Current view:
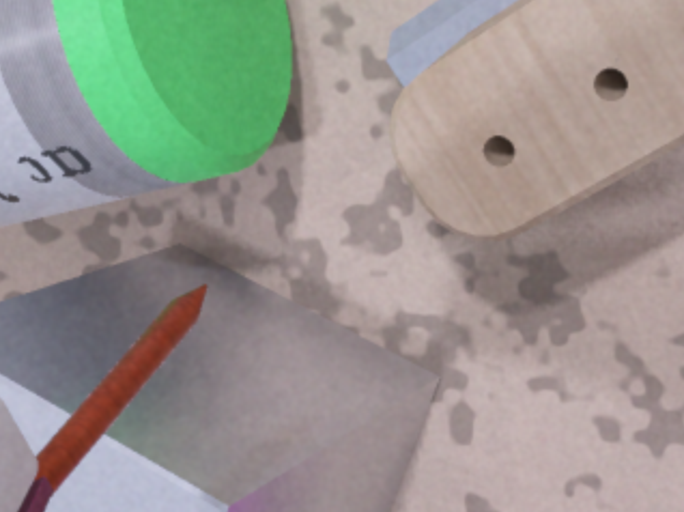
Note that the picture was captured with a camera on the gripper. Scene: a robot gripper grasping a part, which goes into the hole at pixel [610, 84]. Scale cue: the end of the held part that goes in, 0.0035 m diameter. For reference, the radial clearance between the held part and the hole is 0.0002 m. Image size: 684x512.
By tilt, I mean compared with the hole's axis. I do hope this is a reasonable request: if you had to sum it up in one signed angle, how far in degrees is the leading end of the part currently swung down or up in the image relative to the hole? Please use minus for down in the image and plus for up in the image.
+9.5°

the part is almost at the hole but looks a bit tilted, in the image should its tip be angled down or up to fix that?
its tip should be angled down.

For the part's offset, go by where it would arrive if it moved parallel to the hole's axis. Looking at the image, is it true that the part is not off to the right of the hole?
Yes

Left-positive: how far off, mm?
32 mm

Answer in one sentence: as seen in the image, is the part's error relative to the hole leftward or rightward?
Its error is leftward.

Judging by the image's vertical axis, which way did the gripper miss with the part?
Down

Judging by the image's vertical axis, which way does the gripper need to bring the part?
Up

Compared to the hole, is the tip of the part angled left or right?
Right.

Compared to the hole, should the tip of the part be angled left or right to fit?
Left.
